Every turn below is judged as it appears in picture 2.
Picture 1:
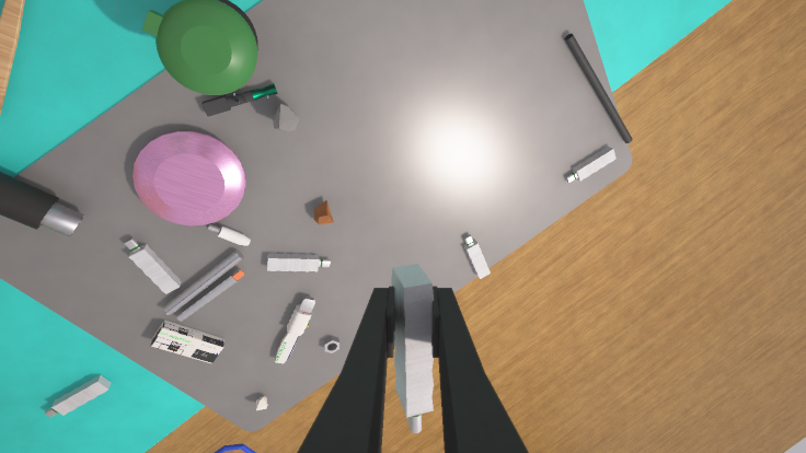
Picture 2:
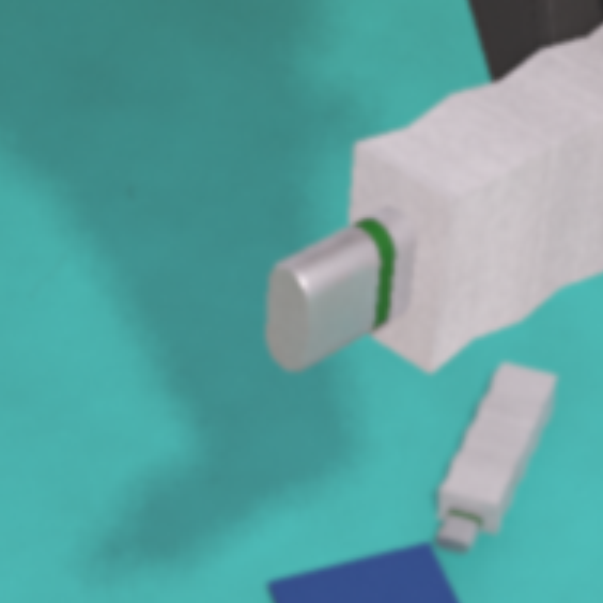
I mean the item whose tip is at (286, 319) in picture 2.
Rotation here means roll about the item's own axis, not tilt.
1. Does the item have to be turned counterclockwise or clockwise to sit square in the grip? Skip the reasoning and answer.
Counterclockwise
